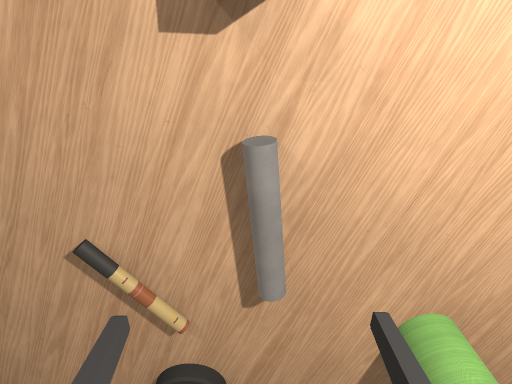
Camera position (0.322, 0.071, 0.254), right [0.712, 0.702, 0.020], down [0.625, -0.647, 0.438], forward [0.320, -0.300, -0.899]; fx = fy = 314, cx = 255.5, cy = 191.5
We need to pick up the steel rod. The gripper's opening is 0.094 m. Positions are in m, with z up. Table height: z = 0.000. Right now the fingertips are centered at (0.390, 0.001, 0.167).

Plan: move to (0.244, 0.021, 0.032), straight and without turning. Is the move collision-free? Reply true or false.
true
